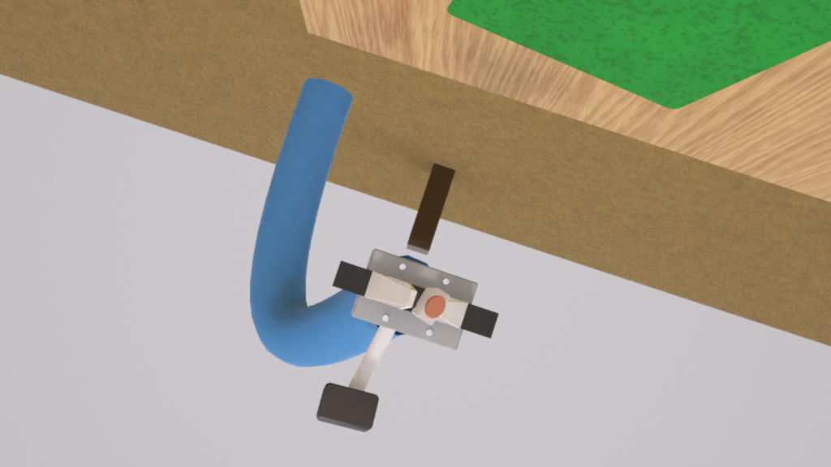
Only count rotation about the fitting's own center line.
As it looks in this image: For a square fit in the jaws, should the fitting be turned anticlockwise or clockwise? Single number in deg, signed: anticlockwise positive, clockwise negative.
14

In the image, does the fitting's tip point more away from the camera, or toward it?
Toward

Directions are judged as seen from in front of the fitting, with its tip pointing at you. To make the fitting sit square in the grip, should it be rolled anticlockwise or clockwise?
Anticlockwise

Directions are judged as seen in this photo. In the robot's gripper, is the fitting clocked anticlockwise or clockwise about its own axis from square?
Clockwise
